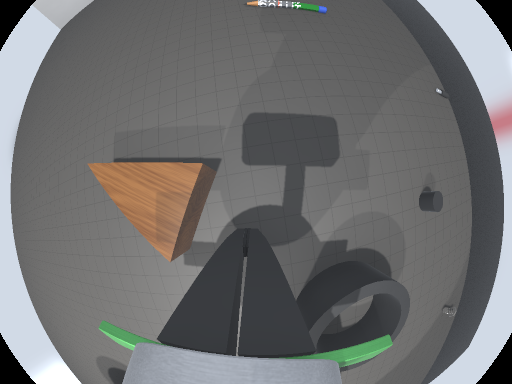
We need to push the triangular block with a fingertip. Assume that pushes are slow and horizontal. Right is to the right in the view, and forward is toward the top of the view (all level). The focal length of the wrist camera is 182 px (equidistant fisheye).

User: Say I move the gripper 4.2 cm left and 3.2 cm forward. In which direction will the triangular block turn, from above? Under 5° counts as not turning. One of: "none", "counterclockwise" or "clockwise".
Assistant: counterclockwise

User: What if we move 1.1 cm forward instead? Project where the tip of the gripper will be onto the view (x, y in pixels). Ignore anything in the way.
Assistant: (247, 219)

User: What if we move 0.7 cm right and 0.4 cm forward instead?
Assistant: (257, 227)
